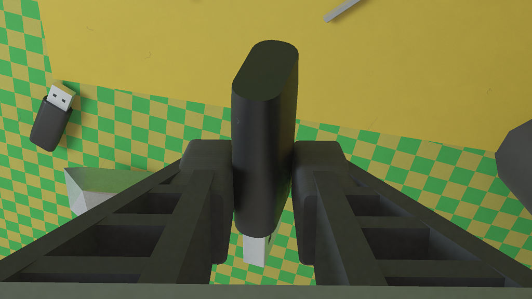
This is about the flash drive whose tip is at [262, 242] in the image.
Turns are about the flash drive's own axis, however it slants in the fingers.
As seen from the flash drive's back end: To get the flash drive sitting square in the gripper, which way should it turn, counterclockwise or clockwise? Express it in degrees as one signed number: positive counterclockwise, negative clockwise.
17
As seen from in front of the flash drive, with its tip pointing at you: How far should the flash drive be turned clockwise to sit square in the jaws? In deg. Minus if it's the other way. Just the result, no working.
17
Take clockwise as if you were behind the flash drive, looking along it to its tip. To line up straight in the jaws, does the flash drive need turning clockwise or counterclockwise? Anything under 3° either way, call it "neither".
counterclockwise
